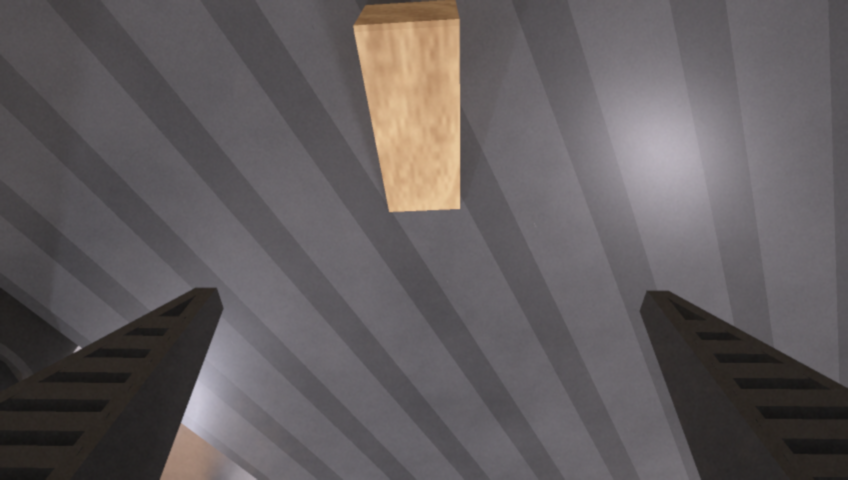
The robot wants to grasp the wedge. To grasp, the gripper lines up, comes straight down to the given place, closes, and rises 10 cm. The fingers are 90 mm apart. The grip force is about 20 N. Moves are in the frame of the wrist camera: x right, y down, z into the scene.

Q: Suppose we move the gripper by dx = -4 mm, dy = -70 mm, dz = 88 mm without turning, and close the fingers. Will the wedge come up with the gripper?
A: Yes.

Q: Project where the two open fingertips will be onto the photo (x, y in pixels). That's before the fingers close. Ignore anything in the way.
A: (302, 93) and (531, 93)

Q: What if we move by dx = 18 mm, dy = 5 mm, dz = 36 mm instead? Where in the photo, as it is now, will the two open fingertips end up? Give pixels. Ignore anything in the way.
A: (334, 300) and (648, 302)
